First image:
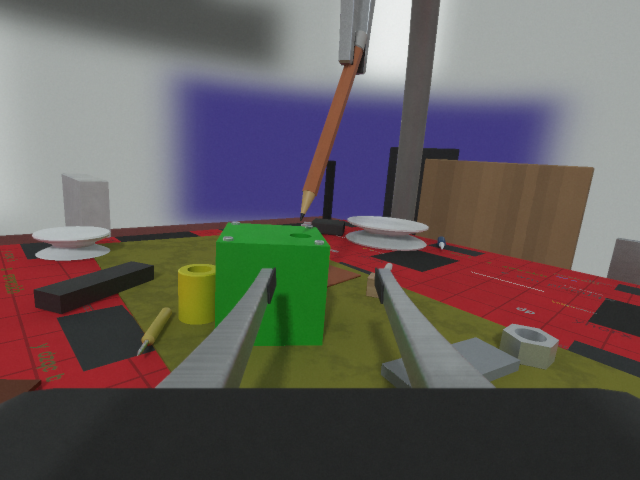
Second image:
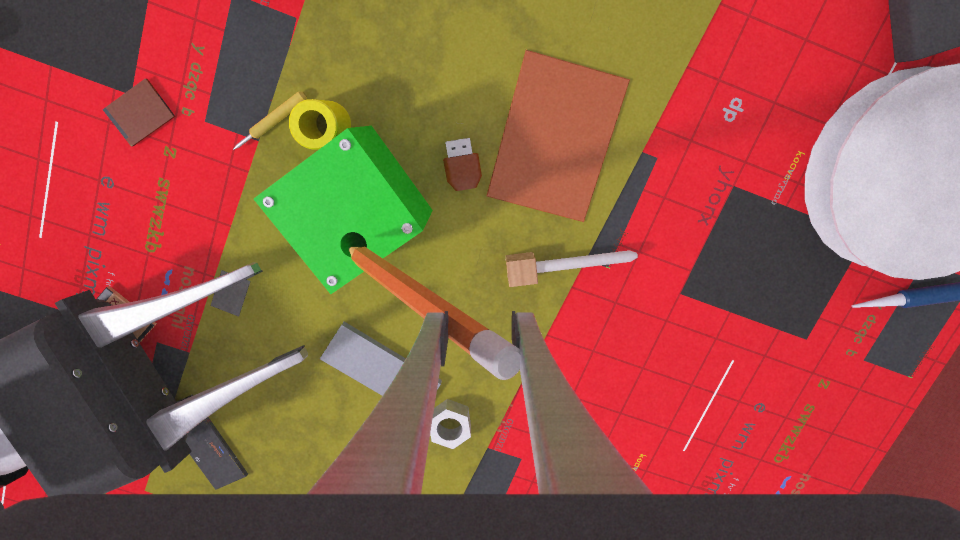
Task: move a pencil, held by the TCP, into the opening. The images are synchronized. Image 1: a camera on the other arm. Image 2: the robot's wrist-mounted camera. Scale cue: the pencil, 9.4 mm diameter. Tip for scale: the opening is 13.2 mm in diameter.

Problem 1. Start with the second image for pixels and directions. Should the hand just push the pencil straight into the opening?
Not yet. Swing the pencil's tail end 29° to the left, pivoting on its leading end. Then guide it straight in.
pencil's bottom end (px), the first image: (300, 220)
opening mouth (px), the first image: (300, 235)
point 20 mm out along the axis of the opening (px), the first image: (302, 202)
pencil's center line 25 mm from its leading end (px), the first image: (312, 183)
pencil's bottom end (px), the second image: (349, 247)
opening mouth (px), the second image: (353, 245)
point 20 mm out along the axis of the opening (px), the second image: (343, 255)
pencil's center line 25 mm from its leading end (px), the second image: (365, 259)
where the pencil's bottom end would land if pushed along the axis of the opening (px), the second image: (353, 243)
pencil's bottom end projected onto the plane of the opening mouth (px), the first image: (299, 235)
